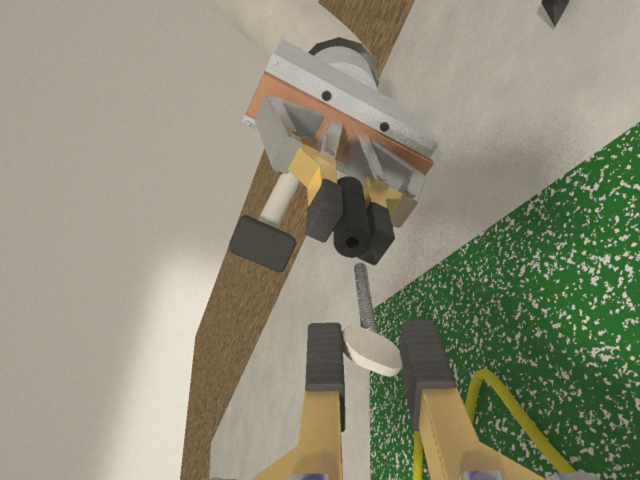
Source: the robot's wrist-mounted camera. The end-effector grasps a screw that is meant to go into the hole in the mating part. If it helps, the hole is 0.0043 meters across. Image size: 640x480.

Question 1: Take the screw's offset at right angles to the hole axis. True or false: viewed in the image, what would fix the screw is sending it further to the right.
False
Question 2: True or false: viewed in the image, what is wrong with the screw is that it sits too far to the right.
True
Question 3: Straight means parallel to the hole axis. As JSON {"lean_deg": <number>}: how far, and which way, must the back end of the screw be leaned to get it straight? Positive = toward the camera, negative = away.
{"lean_deg": -5}
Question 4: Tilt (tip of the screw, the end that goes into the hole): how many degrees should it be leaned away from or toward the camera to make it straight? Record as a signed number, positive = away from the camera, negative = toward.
-5°
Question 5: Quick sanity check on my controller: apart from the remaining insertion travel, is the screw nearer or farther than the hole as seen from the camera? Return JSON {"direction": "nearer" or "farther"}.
{"direction": "farther"}
